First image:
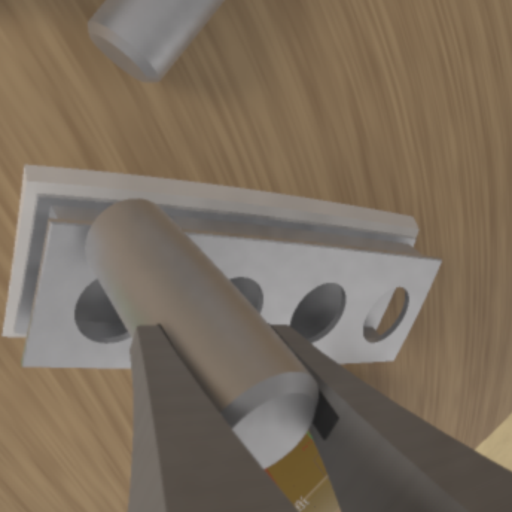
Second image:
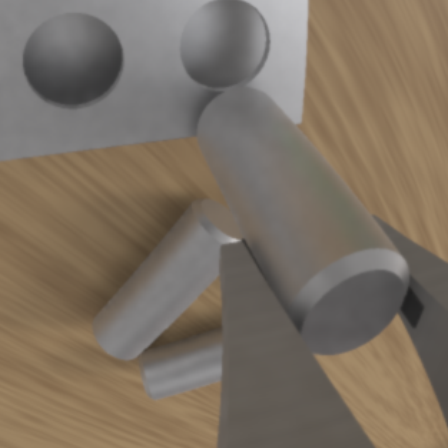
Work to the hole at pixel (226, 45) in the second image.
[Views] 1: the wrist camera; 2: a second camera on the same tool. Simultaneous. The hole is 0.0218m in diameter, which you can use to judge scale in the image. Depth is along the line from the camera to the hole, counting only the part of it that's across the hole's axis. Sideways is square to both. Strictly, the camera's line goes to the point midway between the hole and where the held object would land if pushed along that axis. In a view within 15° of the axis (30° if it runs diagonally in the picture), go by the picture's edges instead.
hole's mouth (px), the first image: (116, 308)
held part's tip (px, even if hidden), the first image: (125, 237)
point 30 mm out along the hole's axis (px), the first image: (155, 390)
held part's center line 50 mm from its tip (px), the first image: (231, 383)
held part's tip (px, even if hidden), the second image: (237, 125)
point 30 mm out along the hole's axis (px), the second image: (285, 96)
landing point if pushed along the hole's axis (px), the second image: (236, 124)
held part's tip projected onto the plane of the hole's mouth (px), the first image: (124, 236)

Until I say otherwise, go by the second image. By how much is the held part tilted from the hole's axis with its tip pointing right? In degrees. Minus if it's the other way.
+3

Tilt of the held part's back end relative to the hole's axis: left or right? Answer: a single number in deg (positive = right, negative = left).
-3

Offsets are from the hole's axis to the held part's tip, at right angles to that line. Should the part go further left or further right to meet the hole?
left

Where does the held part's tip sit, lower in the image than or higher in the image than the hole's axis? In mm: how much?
lower, 19.0 mm

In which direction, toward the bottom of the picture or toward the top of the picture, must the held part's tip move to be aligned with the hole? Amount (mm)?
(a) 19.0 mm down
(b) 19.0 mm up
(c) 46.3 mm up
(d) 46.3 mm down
b

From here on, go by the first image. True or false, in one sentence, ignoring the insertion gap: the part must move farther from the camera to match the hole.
True, it must move farther from the camera.

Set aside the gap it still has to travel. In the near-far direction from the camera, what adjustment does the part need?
Move it farther from the camera.
